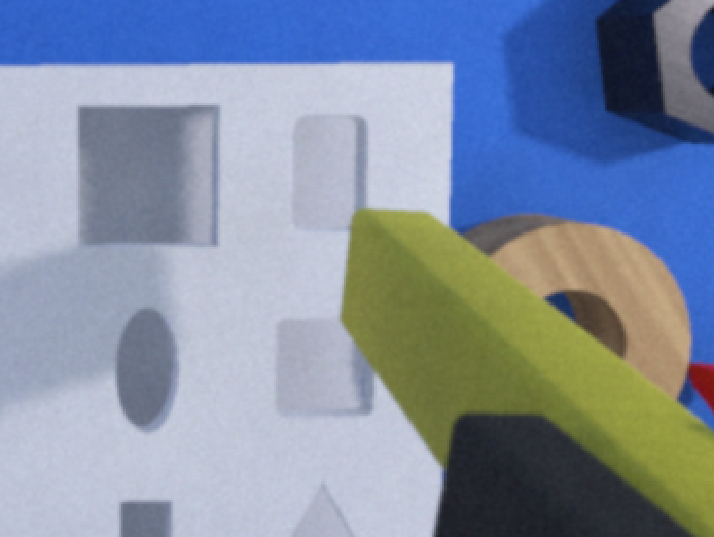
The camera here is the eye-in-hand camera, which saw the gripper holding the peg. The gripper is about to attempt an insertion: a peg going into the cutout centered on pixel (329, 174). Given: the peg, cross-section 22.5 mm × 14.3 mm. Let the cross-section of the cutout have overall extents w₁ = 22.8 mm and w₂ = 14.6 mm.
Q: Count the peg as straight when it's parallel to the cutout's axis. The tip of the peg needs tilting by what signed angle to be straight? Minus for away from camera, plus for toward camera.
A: +7°

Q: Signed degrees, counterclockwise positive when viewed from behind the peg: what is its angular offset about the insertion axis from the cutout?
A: -3

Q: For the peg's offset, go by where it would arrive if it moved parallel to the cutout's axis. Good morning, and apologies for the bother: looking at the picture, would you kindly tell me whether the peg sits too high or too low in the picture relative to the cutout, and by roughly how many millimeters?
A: Too low, by 14 mm

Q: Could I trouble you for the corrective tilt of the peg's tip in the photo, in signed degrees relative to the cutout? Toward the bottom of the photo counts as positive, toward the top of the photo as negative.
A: +10°

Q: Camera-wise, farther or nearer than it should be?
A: Farther
